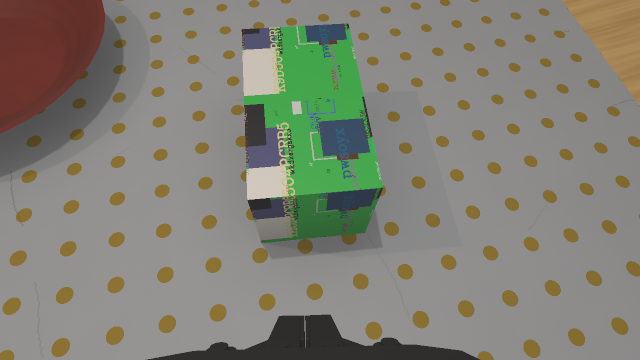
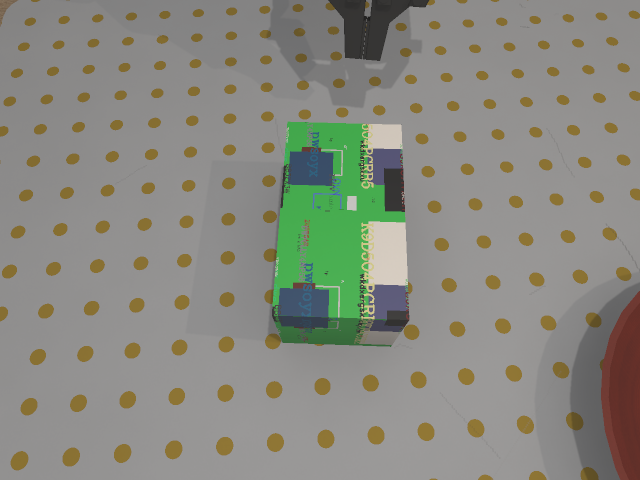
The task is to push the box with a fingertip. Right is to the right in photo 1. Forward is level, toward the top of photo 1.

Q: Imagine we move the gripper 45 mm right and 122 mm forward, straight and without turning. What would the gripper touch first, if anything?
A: The box

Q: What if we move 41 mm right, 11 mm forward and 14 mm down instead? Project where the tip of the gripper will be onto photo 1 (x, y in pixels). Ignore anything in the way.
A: [416, 304]

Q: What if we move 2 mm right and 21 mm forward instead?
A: [311, 266]
